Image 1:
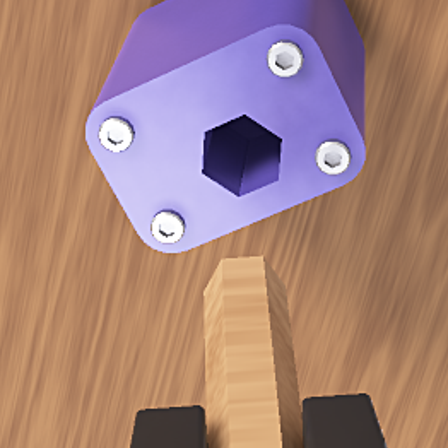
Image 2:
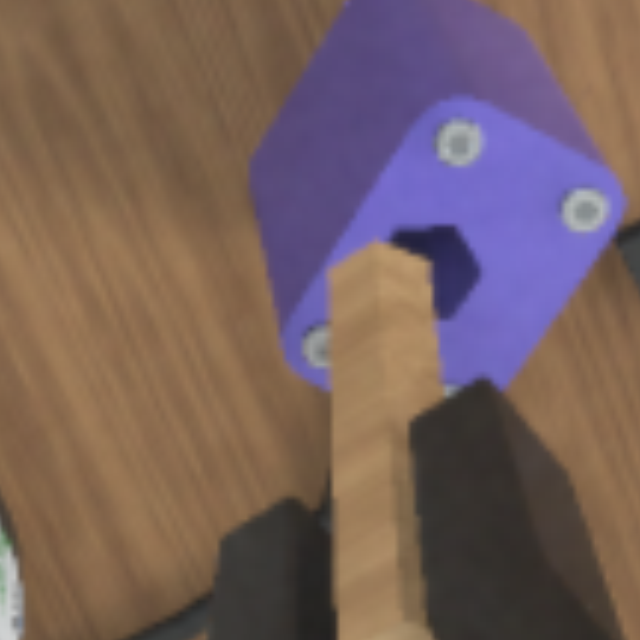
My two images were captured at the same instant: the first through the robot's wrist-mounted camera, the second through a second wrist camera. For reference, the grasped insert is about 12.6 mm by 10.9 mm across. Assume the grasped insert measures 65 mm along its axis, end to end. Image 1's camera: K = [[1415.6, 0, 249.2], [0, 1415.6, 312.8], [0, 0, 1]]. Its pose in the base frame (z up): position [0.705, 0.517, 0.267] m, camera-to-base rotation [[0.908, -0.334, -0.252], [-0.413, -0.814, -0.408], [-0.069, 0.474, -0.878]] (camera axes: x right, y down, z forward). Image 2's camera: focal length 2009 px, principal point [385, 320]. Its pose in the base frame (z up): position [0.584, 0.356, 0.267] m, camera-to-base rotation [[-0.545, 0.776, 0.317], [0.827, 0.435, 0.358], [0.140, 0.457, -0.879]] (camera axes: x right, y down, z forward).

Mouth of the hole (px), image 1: [241, 156]
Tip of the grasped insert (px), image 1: [244, 288]
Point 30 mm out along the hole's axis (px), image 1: [226, 234]
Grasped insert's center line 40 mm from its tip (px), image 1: [255, 437]
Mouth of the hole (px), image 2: [424, 274]
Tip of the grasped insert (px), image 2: [380, 291]
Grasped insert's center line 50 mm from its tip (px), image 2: [401, 569]
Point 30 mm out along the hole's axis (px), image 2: [468, 396]
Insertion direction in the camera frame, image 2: [-0.14, -0.46, 0.88]
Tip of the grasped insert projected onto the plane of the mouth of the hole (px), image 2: [354, 206]
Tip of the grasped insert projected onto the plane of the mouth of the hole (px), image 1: [254, 226]
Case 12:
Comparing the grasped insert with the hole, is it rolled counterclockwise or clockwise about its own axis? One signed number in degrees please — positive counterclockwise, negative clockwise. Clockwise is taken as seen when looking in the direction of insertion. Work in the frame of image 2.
-22.5
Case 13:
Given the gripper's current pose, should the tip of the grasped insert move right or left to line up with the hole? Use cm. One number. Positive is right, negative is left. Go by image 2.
0.54
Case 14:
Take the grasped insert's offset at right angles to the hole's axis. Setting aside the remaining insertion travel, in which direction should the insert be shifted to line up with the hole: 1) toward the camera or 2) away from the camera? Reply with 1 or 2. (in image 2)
2
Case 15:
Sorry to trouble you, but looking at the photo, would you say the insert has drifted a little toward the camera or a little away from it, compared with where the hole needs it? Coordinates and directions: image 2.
toward
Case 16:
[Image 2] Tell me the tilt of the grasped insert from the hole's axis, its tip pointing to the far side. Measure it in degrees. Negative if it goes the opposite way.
-0.4
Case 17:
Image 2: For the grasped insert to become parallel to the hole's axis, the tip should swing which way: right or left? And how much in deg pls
Left, 6.3 degrees
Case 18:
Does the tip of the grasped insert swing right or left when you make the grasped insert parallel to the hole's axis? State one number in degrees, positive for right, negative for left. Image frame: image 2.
-6.3
